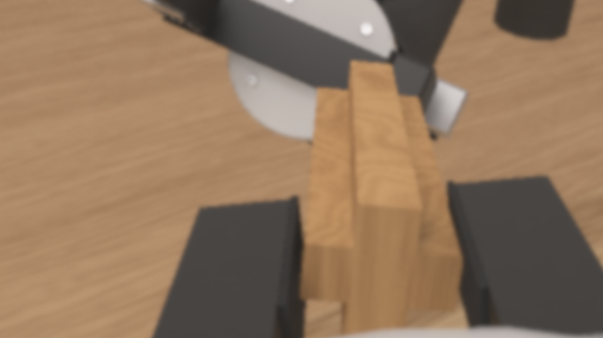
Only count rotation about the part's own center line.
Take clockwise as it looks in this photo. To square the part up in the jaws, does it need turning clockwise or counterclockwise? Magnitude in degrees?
11° counterclockwise
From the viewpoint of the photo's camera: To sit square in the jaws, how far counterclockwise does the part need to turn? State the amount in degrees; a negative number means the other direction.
11
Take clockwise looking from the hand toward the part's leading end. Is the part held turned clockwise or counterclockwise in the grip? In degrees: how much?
11° clockwise
